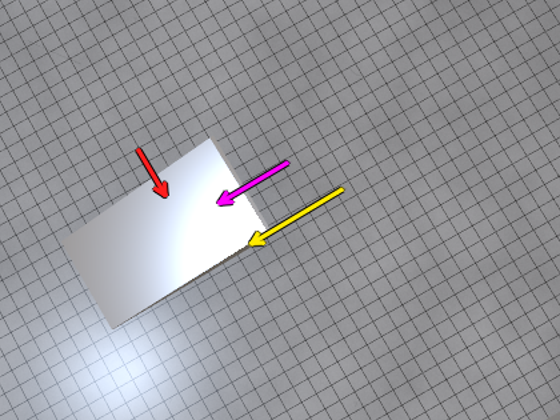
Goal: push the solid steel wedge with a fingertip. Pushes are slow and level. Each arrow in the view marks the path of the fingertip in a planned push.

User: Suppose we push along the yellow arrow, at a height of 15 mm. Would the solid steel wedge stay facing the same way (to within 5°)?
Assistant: No.

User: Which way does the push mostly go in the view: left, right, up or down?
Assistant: left

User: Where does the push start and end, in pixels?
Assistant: From (341, 189) to (251, 243)
